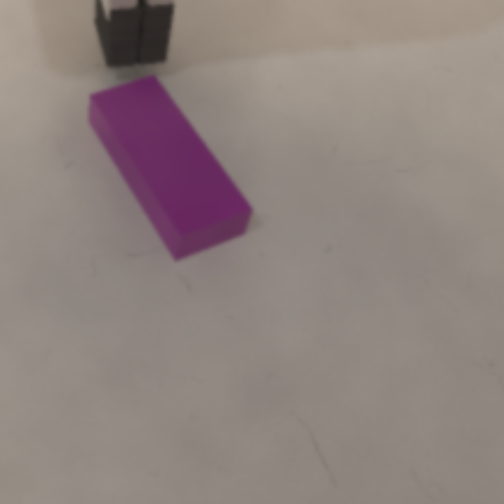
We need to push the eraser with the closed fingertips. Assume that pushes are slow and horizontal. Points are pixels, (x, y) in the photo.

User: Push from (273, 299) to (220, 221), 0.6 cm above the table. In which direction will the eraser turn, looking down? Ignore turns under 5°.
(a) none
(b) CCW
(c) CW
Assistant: a
